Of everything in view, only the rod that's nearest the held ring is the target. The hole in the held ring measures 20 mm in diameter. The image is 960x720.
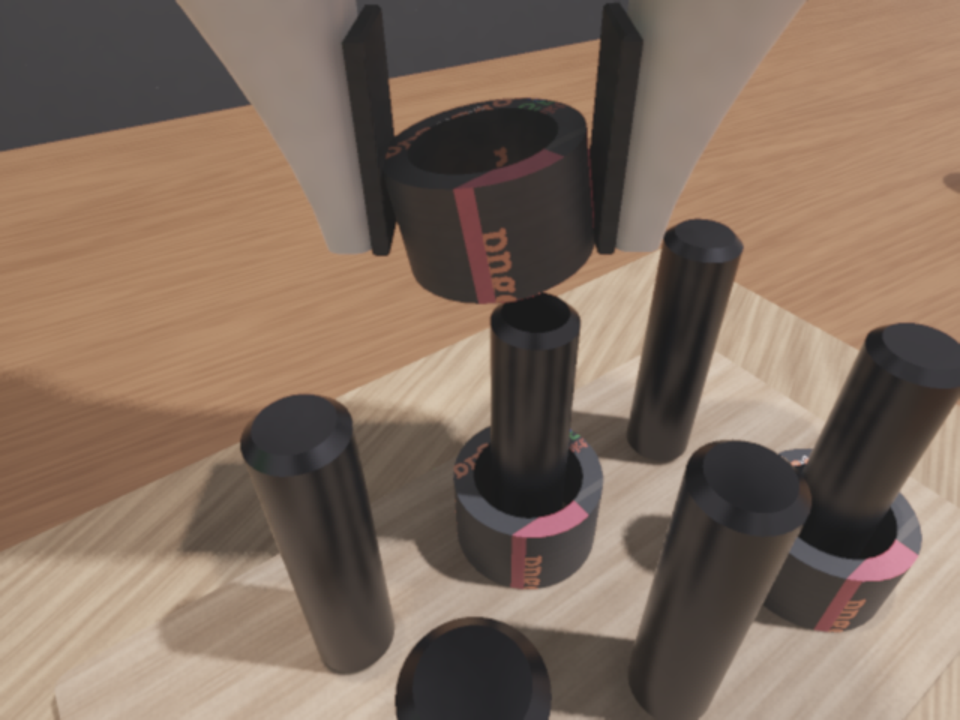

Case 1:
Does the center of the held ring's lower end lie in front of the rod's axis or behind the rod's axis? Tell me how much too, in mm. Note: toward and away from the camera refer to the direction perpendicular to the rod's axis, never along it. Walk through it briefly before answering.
Bottom at (501, 249), rod at (535, 311)
Gap along the axis ≈ 6.5 mm
Pushed straight on, it lands at (501, 285)
Its miss has a component of 25.0 px away from the viewer
Scale that way ≈ 3.91 px/mm
Offset = 25.0 / 3.91 = 6.4 mm
Answer: 6.4 mm behind
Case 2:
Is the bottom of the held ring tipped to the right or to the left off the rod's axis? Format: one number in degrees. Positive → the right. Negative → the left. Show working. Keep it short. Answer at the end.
Bottom at (501, 249)
10 mm back along its center line: (490, 187)
If it were straight, that would be at (502, 186)
The difference has a component of 11.5 px to the left
At about 7.28 px/mm, that's 11.5 / 7.28 = 1.6 mm
Its back end leans asin(1.6 / 10) = 9° that way, so its bottom points to the right
Answer: +9
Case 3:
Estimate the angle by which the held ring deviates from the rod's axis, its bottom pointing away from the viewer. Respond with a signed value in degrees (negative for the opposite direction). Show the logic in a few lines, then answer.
If it were straight, the held ring would be seen about 59° from end-on
It's seen about 59° from end-on
Its back end leans 59 - 59 = 0°
Answer: 0
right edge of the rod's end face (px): (570, 312)
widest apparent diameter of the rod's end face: 69 px
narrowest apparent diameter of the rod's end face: 41 px
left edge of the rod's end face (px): (501, 310)
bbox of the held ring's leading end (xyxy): [412, 202, 595, 305]
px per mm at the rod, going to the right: 6.9
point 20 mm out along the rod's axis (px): (541, 184)
